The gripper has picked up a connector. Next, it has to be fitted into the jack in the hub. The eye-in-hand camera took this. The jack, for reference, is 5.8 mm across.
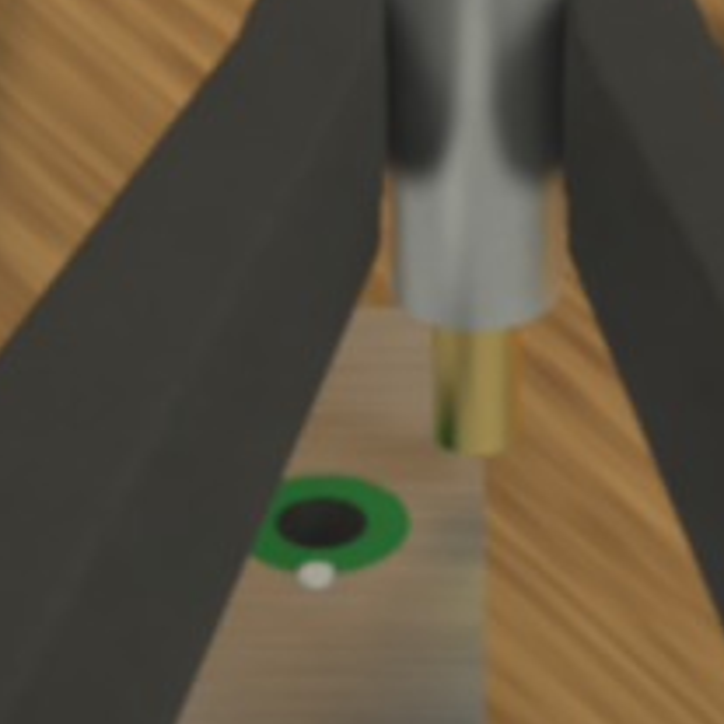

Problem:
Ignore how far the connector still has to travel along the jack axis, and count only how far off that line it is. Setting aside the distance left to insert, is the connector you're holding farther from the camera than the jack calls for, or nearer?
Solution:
Farther
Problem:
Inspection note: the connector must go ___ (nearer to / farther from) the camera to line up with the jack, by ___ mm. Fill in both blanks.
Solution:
Nearer to, 4.0 mm
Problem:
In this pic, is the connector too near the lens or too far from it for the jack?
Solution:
Too far
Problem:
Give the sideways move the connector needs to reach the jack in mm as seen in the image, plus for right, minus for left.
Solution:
-9.5 mm
